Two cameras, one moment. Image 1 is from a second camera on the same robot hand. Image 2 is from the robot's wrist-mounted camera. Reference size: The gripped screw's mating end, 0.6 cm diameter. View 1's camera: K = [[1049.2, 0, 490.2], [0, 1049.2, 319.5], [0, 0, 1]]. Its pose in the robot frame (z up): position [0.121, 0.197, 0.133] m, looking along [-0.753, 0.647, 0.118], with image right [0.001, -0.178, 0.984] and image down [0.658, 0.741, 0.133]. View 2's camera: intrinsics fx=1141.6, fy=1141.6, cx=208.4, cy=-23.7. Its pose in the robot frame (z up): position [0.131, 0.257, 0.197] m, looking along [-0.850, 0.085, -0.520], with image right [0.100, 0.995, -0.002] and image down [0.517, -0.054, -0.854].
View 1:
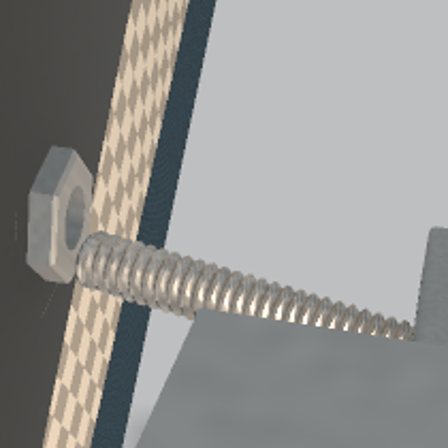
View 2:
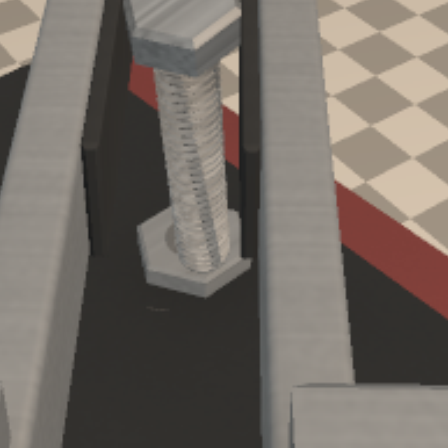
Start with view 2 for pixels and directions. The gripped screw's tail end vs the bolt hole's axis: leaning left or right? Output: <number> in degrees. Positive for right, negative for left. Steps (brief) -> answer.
Tip at (203, 249)
30 mm back along its center line: (189, 93)
If it were straight, that would be at (201, 23)
The difference has a component of 13.1 px left
At about 10.65 px/mm, that's 13.1 / 10.65 = 1.2 mm
Its tail end leans asin(1.2 / 30) = 2° that way, so its tip points right
Final answer: -2

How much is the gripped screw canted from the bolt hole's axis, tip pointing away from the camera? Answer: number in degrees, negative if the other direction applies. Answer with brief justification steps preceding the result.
Tip at (203, 249)
30 mm back along its center line: (189, 93)
If it were straight, that would be at (201, 23)
The difference has a component of 57.0 px closer to the camera
At about 6.18 px/mm, that's 57.0 / 6.18 = 9.2 mm
Its tail end leans asin(9.2 / 30) = 18° that way, so its tip points farther from the camera
Final answer: 18

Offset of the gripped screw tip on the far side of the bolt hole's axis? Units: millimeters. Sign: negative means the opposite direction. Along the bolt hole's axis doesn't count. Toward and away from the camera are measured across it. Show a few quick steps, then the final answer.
View 2: tip at (203, 249), bolt hole at (193, 236)
View 1: tip at (91, 258), bolt hole at (75, 218)
Let g be the gap along the axis, d the offset away from view 2's camera, and s the offset to the right in view 2
s ≈ 1.1 mm
In view 2 it looks -1.4 mm out along the axis: 0.72 g + 0.7 d = -1.4
In view 1 it looks 2.0 mm out along the axis: 0.96 g + 0.22 d + 0.15 s = 2.0
Solving: g = 3.1 mm, d = -5.2 mm
Final answer: -5.2

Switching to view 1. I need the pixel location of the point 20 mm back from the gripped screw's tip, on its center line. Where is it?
(278, 314)

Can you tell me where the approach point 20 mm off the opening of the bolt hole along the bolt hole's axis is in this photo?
(274, 246)

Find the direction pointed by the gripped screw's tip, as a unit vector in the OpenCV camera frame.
[-0.95, -0.28, 0.16]

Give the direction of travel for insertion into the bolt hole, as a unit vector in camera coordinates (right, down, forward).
[-0.98, -0.13, -0.12]

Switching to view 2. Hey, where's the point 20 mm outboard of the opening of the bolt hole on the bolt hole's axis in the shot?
(191, 99)

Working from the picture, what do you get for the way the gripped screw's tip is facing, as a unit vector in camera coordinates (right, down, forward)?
[0.04, 0.65, 0.76]

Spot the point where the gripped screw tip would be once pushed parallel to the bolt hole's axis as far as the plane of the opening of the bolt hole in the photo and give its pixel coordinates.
(203, 269)

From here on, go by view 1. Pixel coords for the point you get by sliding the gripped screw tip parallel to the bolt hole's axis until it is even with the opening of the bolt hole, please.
(59, 254)

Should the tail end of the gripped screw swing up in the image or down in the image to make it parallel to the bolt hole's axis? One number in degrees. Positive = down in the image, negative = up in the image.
-8

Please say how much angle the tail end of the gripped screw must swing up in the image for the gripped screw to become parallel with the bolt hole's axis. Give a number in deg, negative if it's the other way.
8
